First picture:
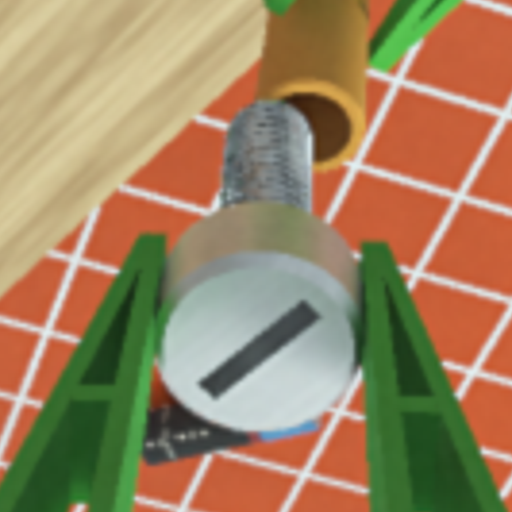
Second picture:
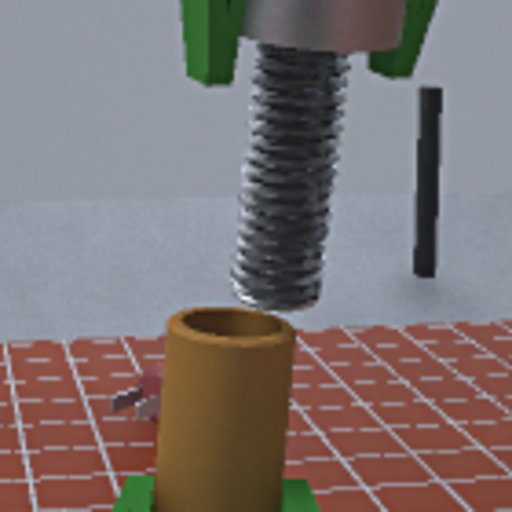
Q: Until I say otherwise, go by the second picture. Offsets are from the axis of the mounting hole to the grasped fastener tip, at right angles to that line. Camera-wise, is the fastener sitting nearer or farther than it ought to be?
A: farther
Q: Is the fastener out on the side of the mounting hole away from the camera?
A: Yes
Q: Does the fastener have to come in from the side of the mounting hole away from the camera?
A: Yes
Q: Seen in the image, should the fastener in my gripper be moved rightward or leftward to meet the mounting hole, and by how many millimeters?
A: Leftward, 4 mm
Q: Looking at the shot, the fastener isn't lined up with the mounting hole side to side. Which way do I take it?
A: Left
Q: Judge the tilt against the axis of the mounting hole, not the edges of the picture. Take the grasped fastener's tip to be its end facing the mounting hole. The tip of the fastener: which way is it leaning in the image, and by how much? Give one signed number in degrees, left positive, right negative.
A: 2°
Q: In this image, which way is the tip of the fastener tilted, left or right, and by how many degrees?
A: Left, 2 degrees
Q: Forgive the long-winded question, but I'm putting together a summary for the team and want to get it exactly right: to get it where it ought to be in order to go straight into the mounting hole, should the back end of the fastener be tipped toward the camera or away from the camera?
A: Away
